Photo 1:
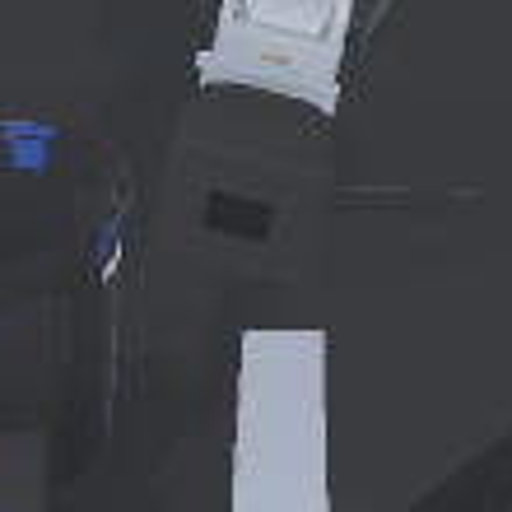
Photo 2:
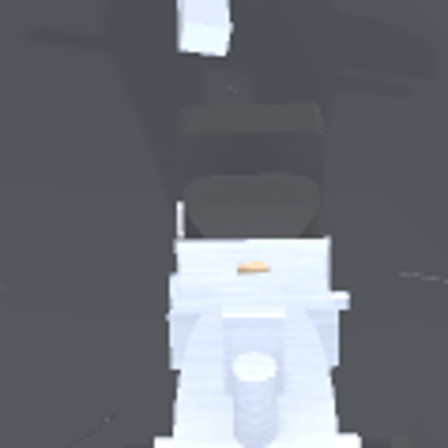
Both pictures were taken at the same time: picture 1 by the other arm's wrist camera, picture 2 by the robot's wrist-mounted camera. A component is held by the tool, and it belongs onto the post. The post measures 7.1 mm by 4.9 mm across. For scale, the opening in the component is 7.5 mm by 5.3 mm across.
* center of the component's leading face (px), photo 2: [251, 156]
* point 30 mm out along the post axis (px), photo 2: [215, 152]
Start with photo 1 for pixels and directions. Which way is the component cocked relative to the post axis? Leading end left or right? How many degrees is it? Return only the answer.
left, 5 degrees
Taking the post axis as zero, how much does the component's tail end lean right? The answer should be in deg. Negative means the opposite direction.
+5
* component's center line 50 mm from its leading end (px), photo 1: [284, 17]
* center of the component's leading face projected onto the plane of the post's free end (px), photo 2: [237, 51]
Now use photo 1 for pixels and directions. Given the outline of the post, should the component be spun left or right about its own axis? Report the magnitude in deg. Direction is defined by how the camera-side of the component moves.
left, 12 degrees
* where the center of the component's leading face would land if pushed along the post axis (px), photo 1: [226, 363]
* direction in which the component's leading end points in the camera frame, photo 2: [0.00, -0.43, 0.90]
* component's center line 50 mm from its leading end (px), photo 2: [255, 417]
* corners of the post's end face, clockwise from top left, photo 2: [185, 22], [231, 28], [225, 56], [179, 50]
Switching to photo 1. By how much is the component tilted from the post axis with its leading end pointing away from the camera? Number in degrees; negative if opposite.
+6
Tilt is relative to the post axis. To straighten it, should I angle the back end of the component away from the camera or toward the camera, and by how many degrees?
Away from the camera, 6 degrees
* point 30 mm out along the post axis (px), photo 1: [285, 199]
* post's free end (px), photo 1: [282, 352]
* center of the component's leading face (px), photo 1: [238, 216]
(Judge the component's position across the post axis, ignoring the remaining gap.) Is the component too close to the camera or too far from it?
Too far
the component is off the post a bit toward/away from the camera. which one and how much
away, 1.5 mm
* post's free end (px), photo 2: [205, 39]
